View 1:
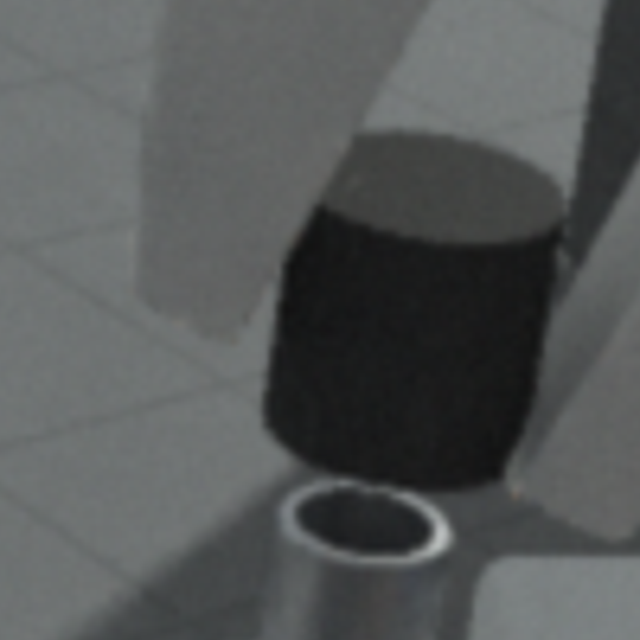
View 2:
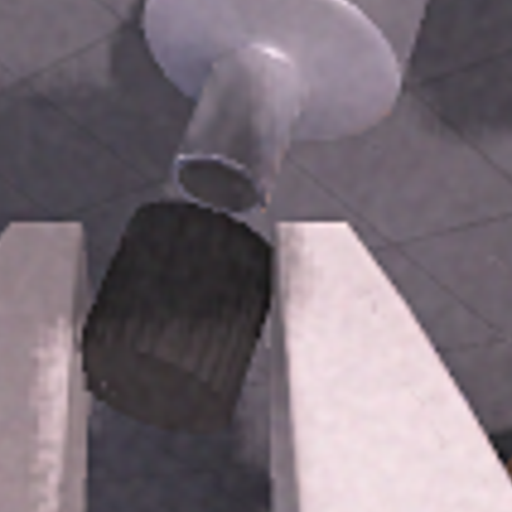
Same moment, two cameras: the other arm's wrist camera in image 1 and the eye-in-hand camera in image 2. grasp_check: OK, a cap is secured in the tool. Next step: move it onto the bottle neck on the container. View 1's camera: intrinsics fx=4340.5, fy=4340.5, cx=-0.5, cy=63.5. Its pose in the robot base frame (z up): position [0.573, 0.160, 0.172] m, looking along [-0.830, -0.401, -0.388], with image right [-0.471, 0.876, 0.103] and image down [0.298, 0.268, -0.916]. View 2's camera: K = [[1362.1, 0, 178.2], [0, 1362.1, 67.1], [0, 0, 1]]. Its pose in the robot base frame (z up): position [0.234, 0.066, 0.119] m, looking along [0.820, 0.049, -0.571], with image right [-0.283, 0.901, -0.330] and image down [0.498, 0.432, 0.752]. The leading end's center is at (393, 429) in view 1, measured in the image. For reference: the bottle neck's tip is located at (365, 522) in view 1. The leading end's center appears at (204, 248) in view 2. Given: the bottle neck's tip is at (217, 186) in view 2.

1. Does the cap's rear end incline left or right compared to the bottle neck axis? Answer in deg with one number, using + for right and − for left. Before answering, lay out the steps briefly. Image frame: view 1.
Leading end at (393, 429)
10 mm back along its center line: (417, 279)
If it were straight, that would be at (417, 279)
The difference has a component of 0.1 px right
At about 17.09 px/mm, that's 0.1 / 17.09 = 0.0 mm
Its rear end leans asin(0.0 / 10) = 0° that way
Answer: 0
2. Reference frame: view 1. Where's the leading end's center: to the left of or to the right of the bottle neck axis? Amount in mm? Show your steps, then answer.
Leading end at (393, 429), bottle neck at (365, 522)
Gap along the axis ≈ 6.8 mm
Pushed straight on, it lands at (378, 529)
Its miss has a component of 14.0 px right
Scale that way ≈ 16.64 px/mm
Offset = 14.0 / 16.64 = 0.8 mm
Answer: right, 0.8 mm
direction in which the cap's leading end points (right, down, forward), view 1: [-0.10, 0.92, 0.38]
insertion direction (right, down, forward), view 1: [-0.10, 0.92, 0.39]
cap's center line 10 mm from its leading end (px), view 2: (170, 334)
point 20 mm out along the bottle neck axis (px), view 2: (150, 358)
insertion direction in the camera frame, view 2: [0.33, -0.75, 0.57]
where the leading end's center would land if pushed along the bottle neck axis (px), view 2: (225, 192)
